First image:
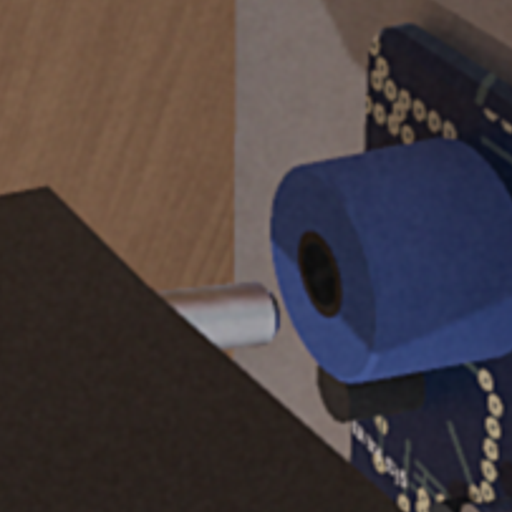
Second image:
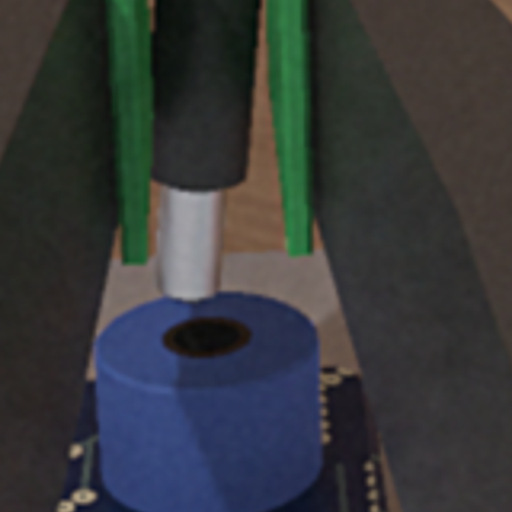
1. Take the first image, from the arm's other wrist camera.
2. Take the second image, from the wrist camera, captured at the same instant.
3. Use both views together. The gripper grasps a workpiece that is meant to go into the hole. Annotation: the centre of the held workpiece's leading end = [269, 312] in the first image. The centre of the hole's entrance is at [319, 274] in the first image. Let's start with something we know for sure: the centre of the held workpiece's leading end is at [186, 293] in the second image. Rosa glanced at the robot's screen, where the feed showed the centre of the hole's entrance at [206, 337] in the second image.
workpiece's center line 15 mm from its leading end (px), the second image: [198, 125]
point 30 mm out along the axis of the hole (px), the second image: [191, 1]
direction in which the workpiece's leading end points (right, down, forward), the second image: [-0.10, 0.95, 0.29]
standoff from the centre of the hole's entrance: 5.2 mm
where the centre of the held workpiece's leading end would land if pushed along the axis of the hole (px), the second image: [189, 349]
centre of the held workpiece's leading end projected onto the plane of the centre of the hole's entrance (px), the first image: [331, 300]
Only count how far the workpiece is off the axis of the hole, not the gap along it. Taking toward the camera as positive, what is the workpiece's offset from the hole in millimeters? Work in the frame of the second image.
2.1 mm
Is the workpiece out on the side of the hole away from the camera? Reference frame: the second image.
No
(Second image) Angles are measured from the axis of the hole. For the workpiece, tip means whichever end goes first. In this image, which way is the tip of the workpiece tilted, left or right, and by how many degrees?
Left, 6 degrees
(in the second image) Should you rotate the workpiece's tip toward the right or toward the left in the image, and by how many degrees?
Toward the right, 6°
